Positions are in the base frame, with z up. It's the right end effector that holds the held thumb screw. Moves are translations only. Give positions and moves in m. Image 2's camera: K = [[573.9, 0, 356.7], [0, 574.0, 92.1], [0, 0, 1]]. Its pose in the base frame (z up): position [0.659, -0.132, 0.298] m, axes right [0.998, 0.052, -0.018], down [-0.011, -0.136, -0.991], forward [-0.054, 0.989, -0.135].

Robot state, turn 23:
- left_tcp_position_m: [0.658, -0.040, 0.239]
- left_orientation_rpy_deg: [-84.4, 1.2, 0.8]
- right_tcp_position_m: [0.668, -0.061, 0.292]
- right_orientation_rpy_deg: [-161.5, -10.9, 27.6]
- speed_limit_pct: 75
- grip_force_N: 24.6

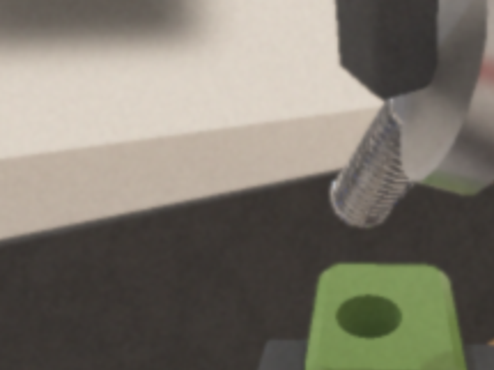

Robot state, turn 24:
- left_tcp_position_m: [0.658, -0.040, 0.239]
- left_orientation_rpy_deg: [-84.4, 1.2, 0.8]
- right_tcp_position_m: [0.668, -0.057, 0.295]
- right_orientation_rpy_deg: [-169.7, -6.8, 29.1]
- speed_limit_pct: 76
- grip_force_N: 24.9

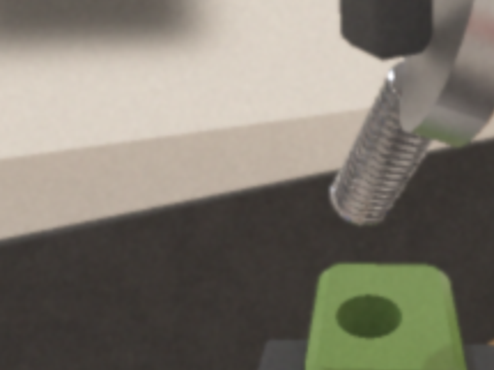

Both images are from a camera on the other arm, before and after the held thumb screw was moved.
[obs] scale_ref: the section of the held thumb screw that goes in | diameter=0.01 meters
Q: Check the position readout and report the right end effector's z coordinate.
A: 0.295 m
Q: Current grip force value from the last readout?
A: 24.9 N
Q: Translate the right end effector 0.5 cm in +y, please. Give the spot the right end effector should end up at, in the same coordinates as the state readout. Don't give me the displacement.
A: [0.668, -0.052, 0.295]
